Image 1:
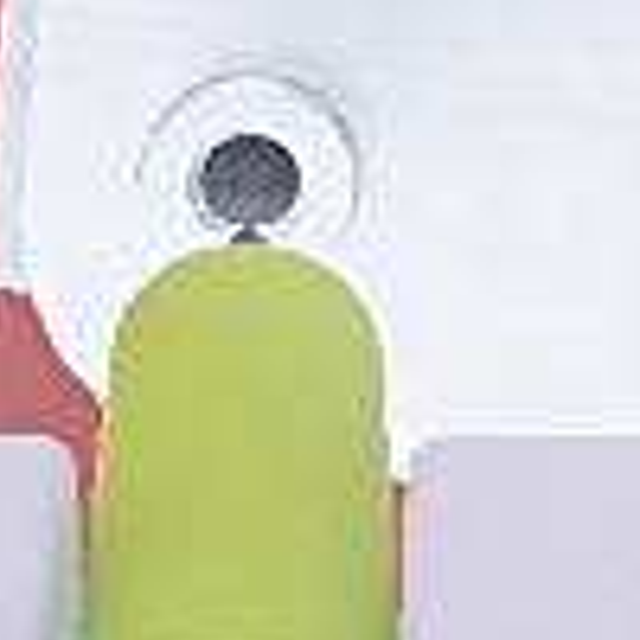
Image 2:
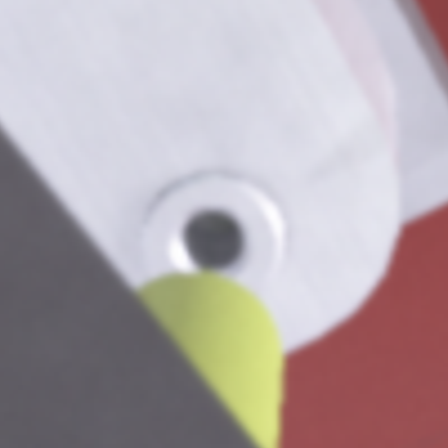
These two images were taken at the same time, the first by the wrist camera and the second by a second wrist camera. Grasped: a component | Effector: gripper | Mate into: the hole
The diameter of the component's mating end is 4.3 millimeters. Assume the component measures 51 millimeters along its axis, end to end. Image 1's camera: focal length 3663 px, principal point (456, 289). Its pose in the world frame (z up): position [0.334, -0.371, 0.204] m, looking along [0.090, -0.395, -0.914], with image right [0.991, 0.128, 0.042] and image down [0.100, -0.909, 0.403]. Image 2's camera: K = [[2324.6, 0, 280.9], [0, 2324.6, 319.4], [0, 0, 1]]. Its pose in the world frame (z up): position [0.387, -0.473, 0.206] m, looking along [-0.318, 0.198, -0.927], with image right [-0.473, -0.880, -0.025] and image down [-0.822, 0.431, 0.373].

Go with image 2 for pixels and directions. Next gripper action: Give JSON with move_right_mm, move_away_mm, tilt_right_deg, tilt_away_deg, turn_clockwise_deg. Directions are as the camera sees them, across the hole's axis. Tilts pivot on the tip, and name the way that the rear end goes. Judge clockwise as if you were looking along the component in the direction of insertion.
{"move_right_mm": 0.1, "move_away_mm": -0.1, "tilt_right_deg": 0, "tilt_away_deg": 0, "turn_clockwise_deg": 0}
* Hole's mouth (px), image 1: (250, 186)
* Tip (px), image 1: (249, 230)
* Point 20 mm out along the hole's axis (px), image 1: (246, 362)
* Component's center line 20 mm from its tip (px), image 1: (245, 418)
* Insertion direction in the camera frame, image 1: [-0.04, -0.40, 0.91]
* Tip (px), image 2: (206, 271)
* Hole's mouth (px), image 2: (212, 244)
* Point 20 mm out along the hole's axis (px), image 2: (196, 346)
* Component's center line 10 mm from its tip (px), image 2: (198, 323)
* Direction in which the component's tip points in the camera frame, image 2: [0.03, -0.37, 0.93]
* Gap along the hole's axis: 5.7 mm
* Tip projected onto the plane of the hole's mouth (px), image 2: (211, 244)
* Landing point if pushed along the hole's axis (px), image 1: (250, 183)
